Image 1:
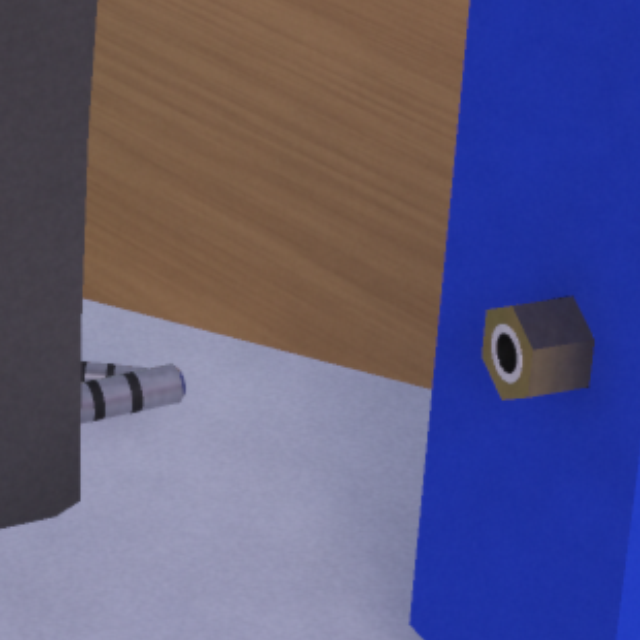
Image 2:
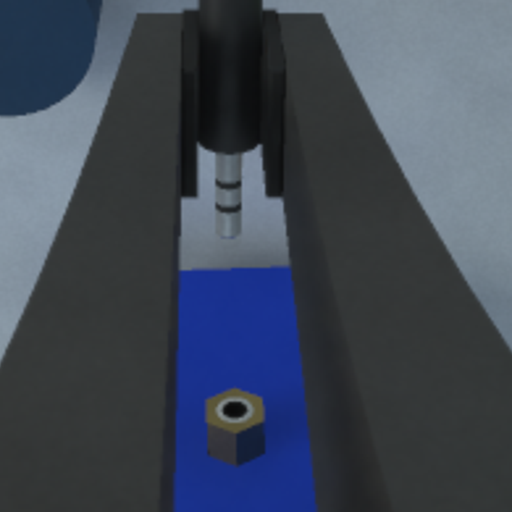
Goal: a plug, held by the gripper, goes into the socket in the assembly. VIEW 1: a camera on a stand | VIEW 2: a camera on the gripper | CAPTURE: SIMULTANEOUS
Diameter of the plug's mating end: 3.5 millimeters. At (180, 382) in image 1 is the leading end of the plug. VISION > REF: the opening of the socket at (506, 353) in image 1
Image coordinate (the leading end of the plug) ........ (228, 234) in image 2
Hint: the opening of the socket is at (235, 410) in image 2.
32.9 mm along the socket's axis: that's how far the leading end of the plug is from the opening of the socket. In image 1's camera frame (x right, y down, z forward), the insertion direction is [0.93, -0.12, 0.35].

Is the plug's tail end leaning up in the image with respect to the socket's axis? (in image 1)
no

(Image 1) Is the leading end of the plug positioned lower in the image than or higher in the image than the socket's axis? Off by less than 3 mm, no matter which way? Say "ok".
ok

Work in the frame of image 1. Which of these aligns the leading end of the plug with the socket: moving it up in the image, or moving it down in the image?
down

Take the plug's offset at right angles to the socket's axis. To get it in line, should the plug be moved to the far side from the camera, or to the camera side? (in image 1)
To the far side from the camera, 1.4 mm.

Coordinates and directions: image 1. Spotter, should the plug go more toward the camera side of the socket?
No

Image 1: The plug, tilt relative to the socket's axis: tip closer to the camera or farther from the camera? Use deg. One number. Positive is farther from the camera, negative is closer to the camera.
-4
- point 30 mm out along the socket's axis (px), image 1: (208, 402)
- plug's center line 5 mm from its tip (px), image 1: (127, 393)
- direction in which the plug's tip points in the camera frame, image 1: [0.94, -0.17, 0.28]
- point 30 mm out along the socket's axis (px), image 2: (229, 241)
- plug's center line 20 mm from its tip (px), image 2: (229, 98)
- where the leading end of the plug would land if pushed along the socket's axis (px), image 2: (234, 422)
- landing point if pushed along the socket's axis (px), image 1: (510, 328)
